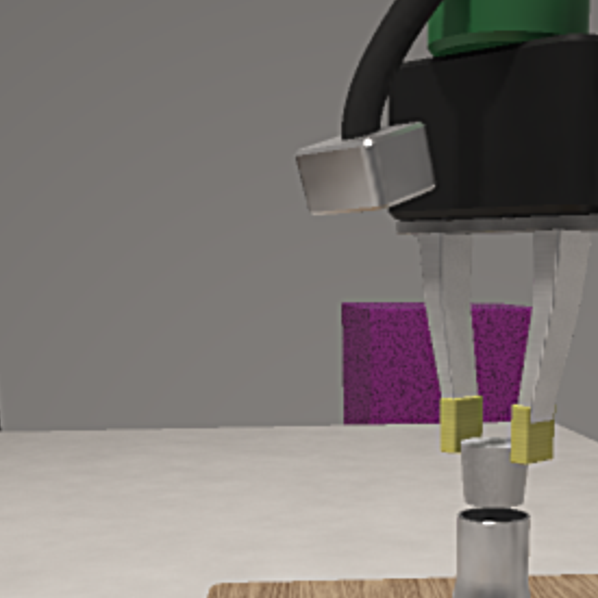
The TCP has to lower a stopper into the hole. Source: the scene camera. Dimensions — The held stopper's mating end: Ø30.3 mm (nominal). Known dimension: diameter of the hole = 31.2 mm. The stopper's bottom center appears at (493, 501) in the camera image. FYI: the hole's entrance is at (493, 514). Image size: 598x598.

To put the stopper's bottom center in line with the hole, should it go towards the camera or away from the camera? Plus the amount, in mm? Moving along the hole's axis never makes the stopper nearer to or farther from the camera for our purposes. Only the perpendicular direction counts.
Unclear from this view: somewhere between 6 mm towards and 14 mm away. I'd look again from closer, or from another side.
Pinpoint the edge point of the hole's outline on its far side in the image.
(494, 507)
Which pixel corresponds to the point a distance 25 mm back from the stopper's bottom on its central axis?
(495, 448)
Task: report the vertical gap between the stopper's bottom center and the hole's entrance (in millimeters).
6 mm
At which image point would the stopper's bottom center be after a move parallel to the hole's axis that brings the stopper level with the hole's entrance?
(493, 514)
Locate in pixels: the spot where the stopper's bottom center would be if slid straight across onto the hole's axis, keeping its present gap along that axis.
(494, 501)
